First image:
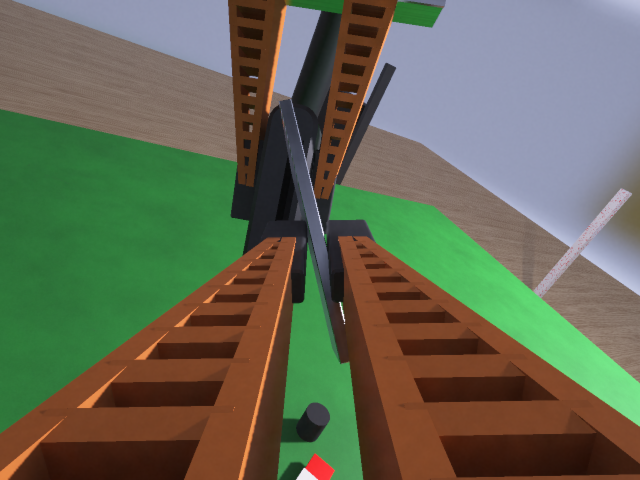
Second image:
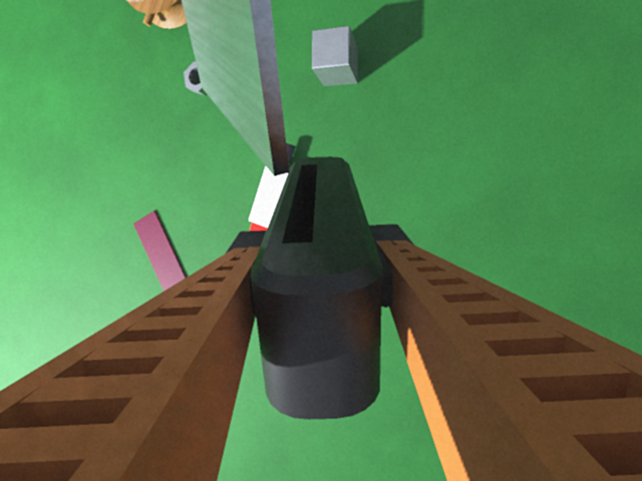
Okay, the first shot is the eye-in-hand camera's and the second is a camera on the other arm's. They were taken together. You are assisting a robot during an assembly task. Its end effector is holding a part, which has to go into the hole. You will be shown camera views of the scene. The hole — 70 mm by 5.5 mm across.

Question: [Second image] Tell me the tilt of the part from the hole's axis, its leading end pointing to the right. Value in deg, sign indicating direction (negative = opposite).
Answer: 2

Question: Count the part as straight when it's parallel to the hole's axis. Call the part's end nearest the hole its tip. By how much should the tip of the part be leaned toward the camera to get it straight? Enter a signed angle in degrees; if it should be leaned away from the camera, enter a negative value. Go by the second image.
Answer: 16°

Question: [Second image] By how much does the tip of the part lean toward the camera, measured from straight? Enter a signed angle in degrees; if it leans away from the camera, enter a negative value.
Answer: -16°

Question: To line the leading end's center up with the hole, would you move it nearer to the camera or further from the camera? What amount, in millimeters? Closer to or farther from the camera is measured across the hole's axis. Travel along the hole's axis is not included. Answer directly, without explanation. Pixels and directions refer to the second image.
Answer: Nearer, 11.5 mm

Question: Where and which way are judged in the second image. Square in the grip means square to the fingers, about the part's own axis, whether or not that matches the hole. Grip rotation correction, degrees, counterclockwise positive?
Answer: -12°

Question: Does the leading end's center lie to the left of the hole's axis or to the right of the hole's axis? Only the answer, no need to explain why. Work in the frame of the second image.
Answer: Left

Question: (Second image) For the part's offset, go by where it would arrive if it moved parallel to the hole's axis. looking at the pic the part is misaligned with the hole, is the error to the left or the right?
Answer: to the left

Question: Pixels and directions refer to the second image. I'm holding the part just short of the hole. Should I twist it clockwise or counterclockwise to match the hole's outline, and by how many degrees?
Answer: Clockwise, 25 degrees.

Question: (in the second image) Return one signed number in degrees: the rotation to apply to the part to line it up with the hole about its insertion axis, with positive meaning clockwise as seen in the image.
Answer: 25
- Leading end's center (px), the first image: (315, 256)
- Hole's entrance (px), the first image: (281, 222)
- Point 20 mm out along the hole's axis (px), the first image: (272, 223)
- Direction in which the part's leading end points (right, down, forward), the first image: [0.00, 0.20, 0.98]
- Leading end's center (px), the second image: (235, 120)
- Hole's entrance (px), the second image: (305, 191)
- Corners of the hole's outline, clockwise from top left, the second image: (301, 164), (317, 164), (312, 242), (281, 243)
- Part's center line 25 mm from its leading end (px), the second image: (215, 12)
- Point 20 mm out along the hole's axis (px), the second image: (300, 110)
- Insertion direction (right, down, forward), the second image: [0.04, 0.92, 0.38]
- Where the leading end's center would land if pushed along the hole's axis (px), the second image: (243, 185)
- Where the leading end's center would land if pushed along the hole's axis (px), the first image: (318, 251)

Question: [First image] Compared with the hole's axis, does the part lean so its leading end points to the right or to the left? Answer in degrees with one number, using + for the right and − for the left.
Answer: -3

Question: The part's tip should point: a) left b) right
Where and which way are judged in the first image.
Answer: b

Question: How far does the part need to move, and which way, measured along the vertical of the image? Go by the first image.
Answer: 12.5 mm toward the top

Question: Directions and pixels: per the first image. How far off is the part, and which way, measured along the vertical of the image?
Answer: 12.5 mm toward the bottom
